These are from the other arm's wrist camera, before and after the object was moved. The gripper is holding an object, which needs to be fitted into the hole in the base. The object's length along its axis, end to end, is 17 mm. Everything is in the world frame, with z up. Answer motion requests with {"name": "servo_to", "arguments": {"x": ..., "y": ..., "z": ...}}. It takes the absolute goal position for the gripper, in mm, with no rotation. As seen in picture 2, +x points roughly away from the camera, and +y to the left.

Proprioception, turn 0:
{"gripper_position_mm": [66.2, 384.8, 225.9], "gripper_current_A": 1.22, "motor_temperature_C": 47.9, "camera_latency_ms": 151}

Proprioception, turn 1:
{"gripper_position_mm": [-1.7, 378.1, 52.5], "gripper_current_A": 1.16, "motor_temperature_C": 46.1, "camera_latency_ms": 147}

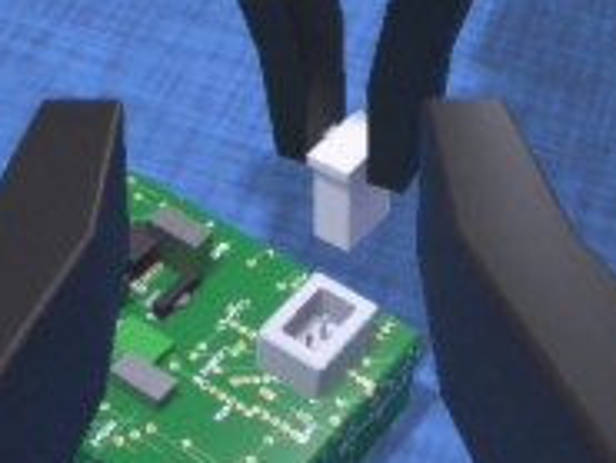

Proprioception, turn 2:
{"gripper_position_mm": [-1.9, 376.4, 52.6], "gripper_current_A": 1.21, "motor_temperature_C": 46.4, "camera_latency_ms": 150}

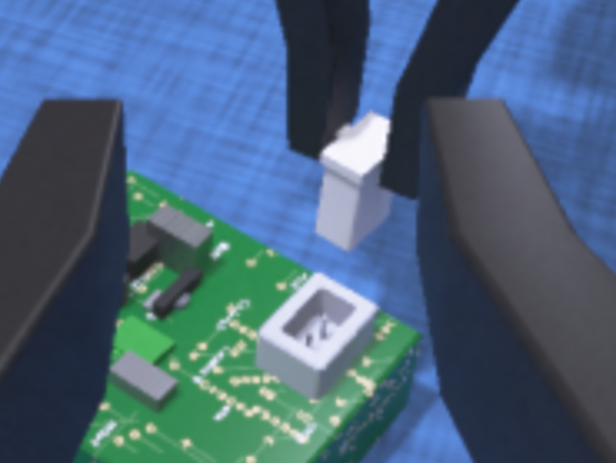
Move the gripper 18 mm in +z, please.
{"name": "servo_to", "arguments": {"x": -1.9, "y": 376.4, "z": 70.6}}
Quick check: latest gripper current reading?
1.21 A
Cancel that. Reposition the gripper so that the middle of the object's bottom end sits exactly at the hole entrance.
{"name": "servo_to", "arguments": {"x": -12.1, "y": 380.3, "z": 41.5}}
